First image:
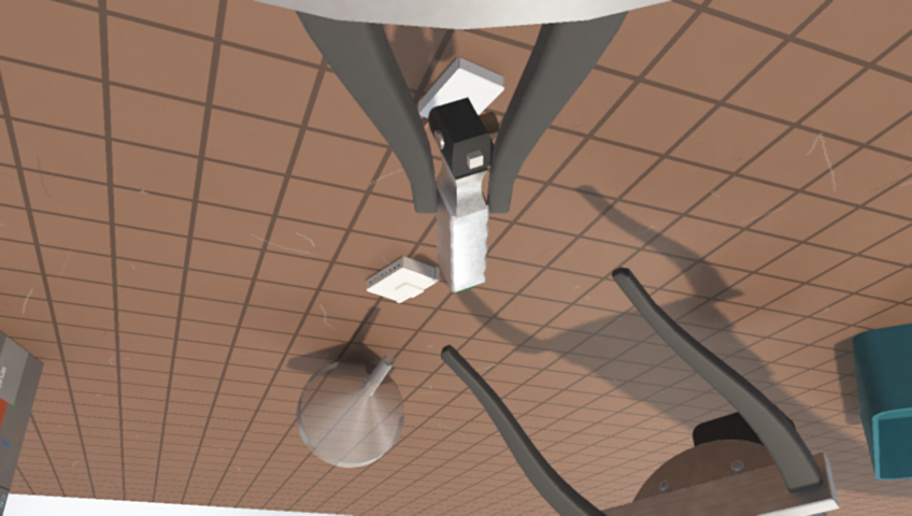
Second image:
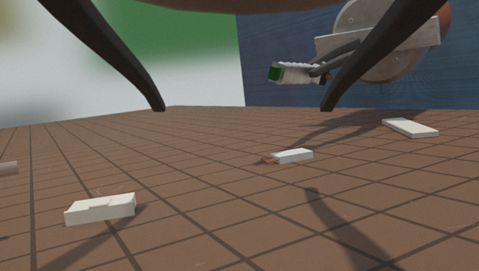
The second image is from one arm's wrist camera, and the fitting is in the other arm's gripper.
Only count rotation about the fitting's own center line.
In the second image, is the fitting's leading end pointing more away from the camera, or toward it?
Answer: toward

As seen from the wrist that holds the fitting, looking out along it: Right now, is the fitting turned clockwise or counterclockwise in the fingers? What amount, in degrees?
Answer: counterclockwise, 22°

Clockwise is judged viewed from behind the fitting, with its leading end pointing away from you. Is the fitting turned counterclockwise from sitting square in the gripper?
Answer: yes
